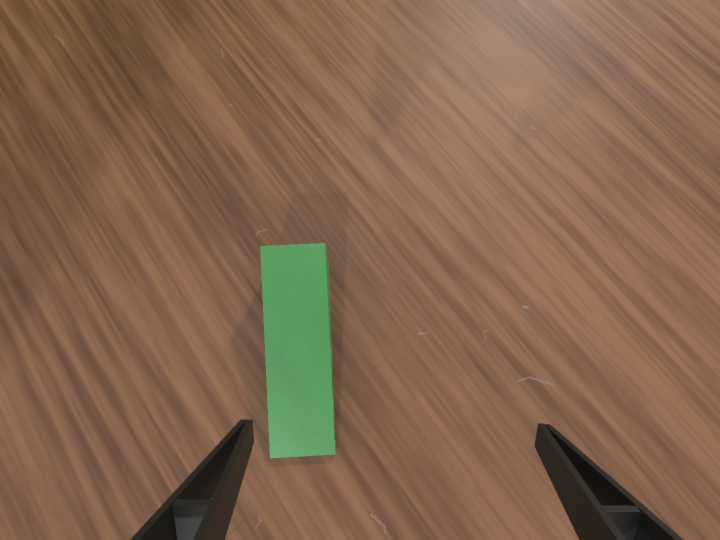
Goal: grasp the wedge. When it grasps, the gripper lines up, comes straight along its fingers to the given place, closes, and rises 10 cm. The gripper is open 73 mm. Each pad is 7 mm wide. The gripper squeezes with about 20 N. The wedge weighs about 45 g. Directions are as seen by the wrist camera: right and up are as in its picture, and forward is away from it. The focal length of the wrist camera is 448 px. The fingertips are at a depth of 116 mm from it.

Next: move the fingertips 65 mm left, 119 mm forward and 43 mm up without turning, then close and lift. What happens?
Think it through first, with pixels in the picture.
Open fingertips: [183, 266] and [322, 268]
Their height above the table: 7 mm
Way in: a finger hits the wedge at [318, 290].
Answer: A finger hits the wedge on the way in.

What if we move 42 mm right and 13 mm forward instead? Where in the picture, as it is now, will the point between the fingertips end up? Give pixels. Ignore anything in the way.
[536, 416]

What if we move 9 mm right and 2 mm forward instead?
[429, 430]

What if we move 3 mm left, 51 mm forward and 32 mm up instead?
[376, 296]

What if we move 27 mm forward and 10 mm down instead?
[388, 434]
